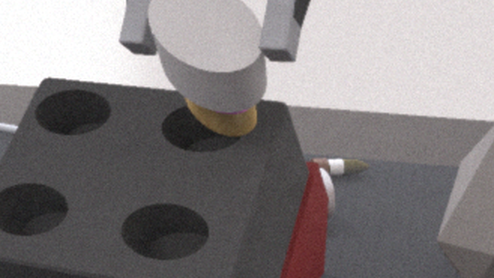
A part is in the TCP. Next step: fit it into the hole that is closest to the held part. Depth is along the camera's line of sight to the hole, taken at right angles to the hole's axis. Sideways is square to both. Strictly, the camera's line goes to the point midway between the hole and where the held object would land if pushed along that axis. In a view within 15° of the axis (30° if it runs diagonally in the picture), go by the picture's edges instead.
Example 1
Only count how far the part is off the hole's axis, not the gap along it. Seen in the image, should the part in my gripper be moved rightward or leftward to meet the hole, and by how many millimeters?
Leftward, 9.6 mm
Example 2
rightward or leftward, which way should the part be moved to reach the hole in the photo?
leftward
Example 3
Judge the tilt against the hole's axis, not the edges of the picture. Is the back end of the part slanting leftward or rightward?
It slants rightward.
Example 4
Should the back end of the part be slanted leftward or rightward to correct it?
It should be slanted leftward.
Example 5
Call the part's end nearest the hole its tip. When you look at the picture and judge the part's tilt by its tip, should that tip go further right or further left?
The tip should go further right.
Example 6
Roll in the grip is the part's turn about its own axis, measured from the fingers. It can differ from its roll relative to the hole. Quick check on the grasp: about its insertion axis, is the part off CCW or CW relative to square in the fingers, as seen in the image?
CW
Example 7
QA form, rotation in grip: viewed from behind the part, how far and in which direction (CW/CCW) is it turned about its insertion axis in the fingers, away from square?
28° CW
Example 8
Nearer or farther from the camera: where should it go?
farther
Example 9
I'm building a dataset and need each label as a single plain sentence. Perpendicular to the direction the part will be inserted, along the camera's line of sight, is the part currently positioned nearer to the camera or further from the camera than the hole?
It is positioned nearer to the camera.
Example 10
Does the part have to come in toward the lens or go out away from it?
out
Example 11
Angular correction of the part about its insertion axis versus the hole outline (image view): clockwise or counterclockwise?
counterclockwise
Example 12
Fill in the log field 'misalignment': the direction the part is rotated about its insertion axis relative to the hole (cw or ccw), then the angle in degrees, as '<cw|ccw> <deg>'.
cw 28
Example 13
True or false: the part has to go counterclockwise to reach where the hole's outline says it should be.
True.
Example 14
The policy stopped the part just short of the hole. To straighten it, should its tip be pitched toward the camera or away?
Its tip should be pitched toward the camera.
